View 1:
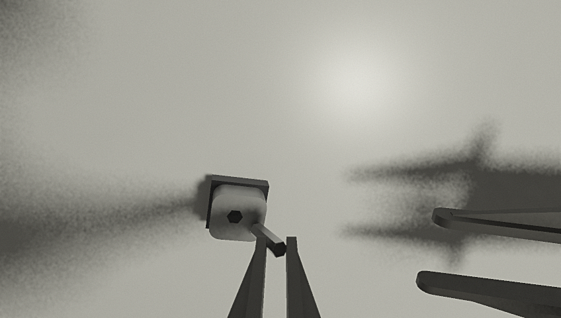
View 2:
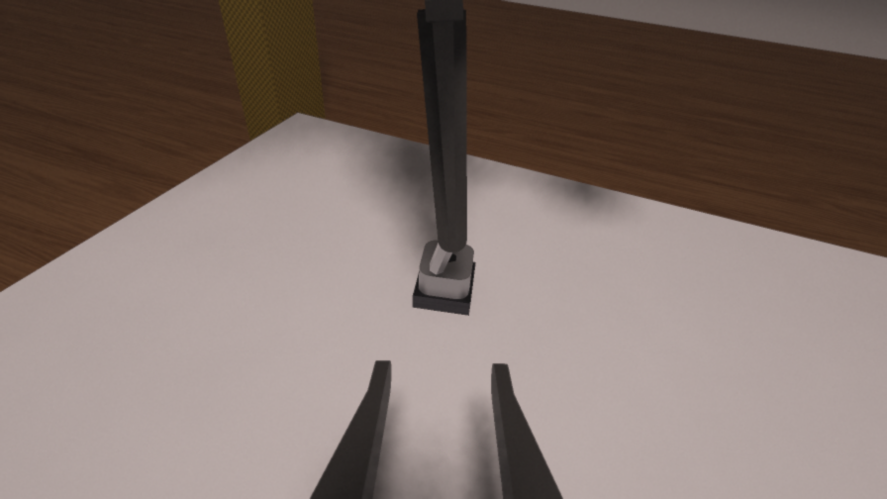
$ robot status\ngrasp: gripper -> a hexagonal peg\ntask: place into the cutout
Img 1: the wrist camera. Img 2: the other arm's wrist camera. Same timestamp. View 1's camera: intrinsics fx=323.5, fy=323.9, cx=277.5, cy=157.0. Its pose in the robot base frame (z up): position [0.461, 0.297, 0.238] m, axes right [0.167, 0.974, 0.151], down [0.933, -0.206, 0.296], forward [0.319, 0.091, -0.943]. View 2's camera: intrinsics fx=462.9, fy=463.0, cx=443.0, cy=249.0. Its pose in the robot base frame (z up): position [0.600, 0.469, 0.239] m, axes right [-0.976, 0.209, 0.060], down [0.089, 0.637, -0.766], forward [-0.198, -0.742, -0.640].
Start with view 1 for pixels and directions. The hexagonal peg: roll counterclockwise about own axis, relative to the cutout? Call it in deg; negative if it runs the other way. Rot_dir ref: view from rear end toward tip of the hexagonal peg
9
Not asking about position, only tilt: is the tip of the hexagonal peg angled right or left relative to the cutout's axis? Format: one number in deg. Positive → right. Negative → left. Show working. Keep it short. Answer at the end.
Tip at (256, 229)
30 mm back along its center line: (278, 248)
If it were straight, that would be at (262, 261)
The difference has a component of 17.6 px right
At about 2.08 px/mm, that's 17.6 / 2.08 = 8.5 mm
Its rear end leans asin(8.5 / 30) = 16° that way, so its tip points left
Answer: -16
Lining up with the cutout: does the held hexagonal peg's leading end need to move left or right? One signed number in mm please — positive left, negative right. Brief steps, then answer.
Tip at (256, 229), cutout at (234, 217)
Gap along the axis ≈ 2.4 mm
Pushed straight in, it lands at (256, 227)
Its miss has a component of 20.2 px right
Scale that way ≈ 1.78 px/mm
Offset = 20.2 / 1.78 = 11.3 mm
Answer: 11.3
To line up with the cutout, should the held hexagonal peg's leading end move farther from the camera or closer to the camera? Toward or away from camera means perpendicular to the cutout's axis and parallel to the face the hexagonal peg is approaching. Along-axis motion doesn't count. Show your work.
View 1: tip at (256, 229), cutout at (234, 217)
View 2: tip at (436, 268), cutout at (449, 257)
Let g be the gap along the axis, d the offset away from view 1's camera, and s the offset to the right in view 1
s ≈ 11.4 mm
In view 1 it looks 8.0 mm out along the axis: 0.46 g + 0.88 d - 0.06 s = 8.0
In view 2 it looks -6.5 mm out along the axis: 0.76 g - 0.12 d - 0.64 s = -6.5
Solving: g = 2.4 mm, d = 8.6 mm
Answer: Closer
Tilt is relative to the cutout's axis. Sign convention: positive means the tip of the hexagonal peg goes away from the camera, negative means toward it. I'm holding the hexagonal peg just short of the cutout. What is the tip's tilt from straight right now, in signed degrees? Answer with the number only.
9
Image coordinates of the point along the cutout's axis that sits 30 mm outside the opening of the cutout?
(236, 246)
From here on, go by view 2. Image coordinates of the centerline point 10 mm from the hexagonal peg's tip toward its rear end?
(440, 258)
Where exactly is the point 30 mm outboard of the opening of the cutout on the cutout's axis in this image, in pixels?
(453, 212)
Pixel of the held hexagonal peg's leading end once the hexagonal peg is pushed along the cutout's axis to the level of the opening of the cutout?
(435, 271)
